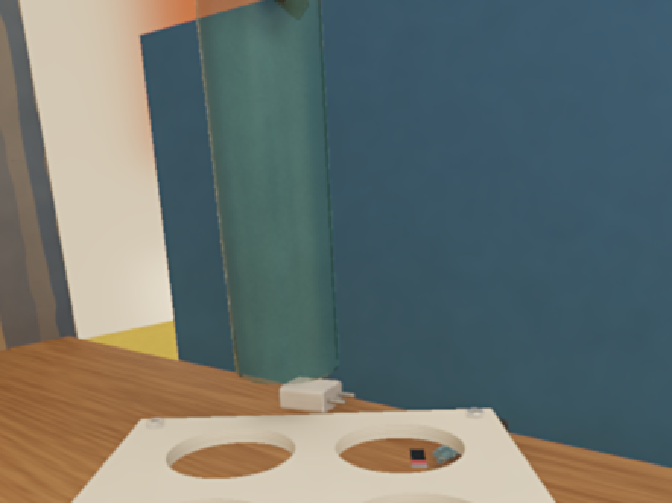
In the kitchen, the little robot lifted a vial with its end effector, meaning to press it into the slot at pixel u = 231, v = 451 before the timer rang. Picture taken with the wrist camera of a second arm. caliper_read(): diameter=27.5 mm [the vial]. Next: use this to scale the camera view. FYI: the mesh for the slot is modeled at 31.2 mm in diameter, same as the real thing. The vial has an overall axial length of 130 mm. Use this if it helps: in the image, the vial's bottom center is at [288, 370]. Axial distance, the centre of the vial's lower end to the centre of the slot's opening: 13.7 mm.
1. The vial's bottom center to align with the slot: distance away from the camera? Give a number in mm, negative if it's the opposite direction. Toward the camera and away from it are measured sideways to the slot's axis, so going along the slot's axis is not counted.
-20
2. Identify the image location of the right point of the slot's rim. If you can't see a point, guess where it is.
[295, 446]
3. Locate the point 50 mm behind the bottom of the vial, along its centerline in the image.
[272, 170]
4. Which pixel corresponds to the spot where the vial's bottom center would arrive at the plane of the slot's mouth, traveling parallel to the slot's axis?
[291, 418]
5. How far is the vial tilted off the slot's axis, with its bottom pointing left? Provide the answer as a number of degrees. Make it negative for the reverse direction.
-1
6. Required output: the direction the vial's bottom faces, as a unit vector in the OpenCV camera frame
[0.05, 0.93, 0.37]
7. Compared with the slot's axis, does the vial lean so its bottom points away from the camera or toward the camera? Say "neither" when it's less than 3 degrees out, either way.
neither
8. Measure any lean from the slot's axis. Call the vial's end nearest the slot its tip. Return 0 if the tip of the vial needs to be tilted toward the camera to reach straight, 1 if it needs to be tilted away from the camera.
0
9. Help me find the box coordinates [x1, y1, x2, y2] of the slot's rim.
[166, 428, 295, 478]
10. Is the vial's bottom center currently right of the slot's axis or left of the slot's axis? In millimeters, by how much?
Right, 16 mm
